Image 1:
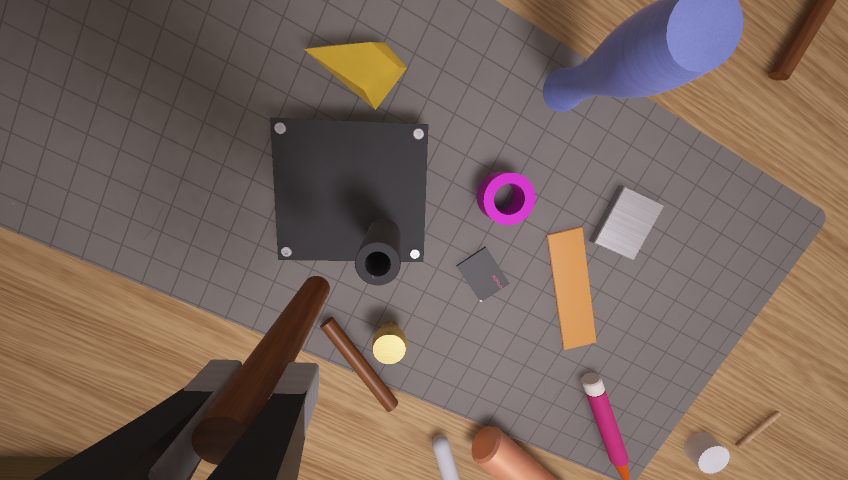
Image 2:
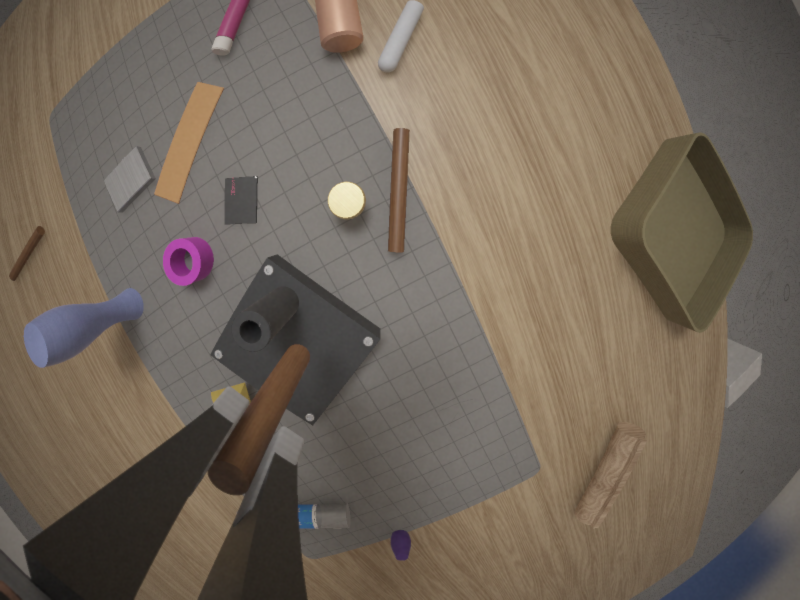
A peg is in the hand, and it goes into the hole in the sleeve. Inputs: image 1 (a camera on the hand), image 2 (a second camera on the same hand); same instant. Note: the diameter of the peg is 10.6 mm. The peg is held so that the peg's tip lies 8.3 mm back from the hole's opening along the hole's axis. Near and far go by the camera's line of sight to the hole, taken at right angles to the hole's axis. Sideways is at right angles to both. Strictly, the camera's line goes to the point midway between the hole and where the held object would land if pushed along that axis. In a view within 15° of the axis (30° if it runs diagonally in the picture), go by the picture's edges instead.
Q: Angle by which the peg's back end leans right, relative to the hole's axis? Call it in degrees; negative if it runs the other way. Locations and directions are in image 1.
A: 1

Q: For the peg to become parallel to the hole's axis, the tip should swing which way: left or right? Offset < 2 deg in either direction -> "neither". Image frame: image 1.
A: neither

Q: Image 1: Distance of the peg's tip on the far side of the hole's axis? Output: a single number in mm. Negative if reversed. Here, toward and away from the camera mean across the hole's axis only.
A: 16.9

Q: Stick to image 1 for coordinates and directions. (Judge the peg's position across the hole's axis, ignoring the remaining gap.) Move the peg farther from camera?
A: No

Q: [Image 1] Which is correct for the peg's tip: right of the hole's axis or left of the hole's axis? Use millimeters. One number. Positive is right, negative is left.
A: -18.8
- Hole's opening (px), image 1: (377, 264)
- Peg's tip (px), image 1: (316, 288)
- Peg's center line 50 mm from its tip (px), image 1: (275, 354)
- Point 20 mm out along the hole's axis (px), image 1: (374, 279)
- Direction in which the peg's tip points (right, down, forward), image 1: [-0.08, -0.22, 0.97]
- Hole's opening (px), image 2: (250, 331)
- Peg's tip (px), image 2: (298, 355)
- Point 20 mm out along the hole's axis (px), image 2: (234, 346)
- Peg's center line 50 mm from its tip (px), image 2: (263, 415)
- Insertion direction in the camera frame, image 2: [-0.06, -0.22, 0.97]
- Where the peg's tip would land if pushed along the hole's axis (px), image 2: (301, 349)
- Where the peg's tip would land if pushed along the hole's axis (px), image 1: (321, 281)

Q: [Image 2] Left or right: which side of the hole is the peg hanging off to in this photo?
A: right
